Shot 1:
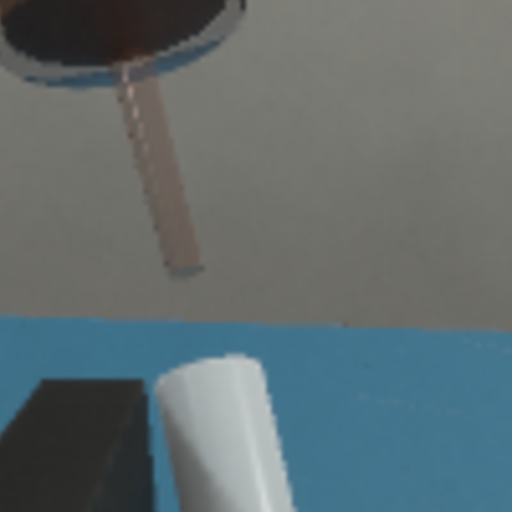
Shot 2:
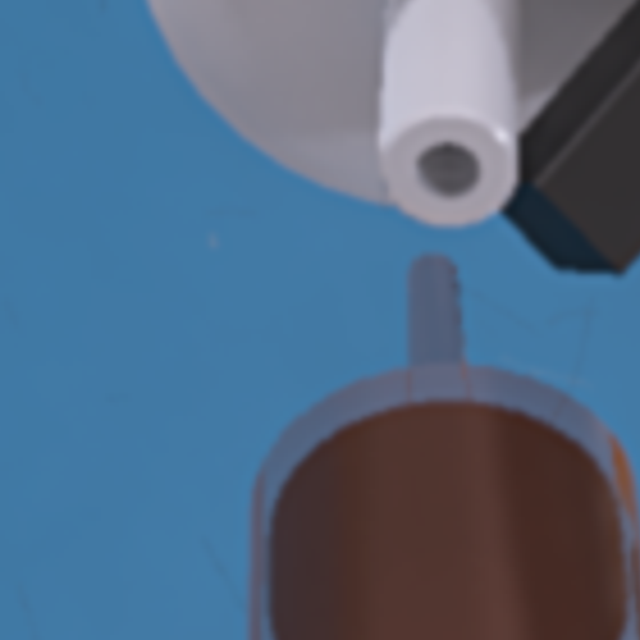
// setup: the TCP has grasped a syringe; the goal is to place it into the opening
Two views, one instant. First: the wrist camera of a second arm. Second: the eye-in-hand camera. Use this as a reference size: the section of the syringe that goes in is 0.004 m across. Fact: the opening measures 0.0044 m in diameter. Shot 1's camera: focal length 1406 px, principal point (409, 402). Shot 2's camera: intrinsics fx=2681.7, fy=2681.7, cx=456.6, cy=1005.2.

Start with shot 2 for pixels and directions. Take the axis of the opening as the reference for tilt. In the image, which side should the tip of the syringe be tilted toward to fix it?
Right
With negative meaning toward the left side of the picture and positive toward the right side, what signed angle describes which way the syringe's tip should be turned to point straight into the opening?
+2.9°
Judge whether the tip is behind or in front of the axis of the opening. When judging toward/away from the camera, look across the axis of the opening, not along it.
behind
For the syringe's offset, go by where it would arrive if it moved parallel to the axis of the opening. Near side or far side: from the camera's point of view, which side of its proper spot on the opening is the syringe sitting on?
Far side
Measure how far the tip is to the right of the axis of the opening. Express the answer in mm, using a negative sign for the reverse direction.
-0.8
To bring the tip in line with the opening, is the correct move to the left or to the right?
right
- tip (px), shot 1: (185, 272)
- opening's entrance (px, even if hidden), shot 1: (207, 372)
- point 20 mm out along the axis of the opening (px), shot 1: (160, 157)
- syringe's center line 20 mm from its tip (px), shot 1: (131, 64)
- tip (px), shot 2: (432, 273)
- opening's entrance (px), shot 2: (448, 171)
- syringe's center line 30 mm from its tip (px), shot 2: (448, 596)
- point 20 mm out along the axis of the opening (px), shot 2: (442, 365)
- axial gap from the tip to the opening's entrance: 9.6 mm
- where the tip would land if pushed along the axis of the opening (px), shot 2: (435, 183)
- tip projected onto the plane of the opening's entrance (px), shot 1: (208, 376)
